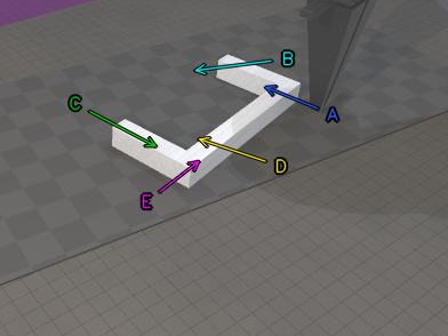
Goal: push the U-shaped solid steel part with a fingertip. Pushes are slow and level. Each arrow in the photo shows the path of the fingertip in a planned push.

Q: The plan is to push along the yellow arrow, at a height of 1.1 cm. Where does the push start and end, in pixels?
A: From (265, 161) to (199, 139)

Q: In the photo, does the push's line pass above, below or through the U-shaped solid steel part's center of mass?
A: Below it

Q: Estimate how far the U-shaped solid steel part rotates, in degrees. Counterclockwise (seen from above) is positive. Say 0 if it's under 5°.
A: -15
